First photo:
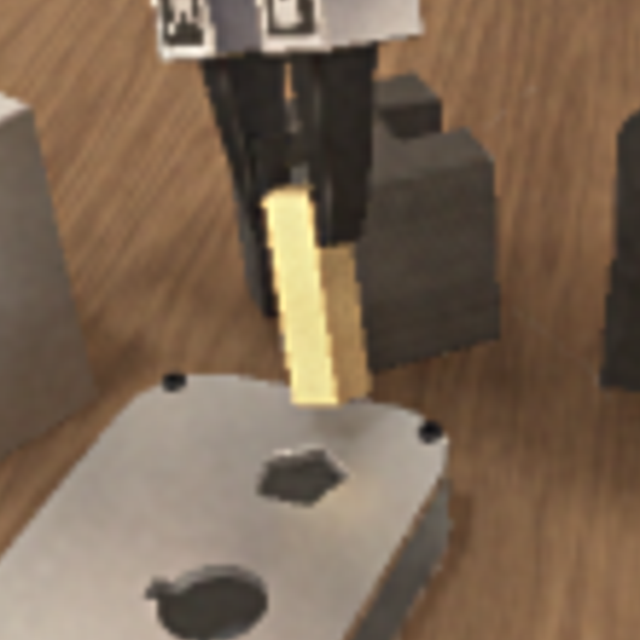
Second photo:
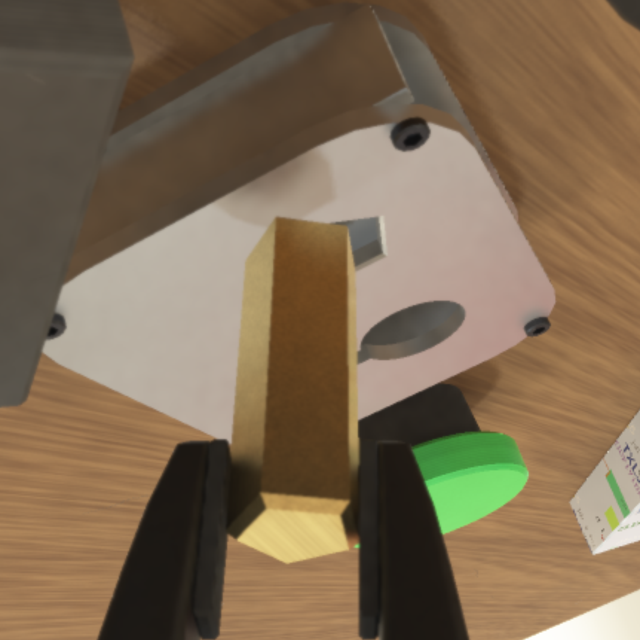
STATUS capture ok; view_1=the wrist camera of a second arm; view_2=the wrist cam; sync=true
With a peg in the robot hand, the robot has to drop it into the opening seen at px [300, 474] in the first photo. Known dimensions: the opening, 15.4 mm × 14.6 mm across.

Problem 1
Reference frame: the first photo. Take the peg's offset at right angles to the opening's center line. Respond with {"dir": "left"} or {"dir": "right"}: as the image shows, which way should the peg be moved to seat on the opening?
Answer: {"dir": "left"}
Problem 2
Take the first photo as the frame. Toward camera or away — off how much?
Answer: 12.0 mm away from the camera.
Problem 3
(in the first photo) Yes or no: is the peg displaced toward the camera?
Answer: No
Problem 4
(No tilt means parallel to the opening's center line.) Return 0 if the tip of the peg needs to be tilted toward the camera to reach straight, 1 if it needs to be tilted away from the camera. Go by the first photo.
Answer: 1
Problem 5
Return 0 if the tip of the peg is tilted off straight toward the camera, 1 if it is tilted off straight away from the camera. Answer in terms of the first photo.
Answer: 0
